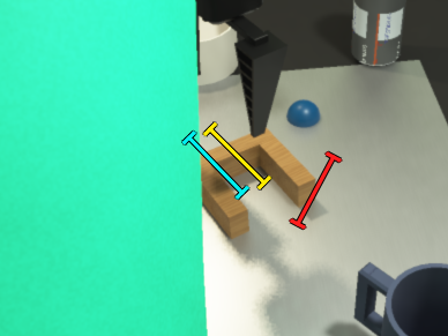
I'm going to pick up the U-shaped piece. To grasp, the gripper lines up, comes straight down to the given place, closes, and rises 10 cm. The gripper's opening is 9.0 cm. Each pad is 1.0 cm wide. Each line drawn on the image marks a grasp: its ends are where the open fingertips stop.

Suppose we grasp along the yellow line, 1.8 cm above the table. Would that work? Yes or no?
Yes
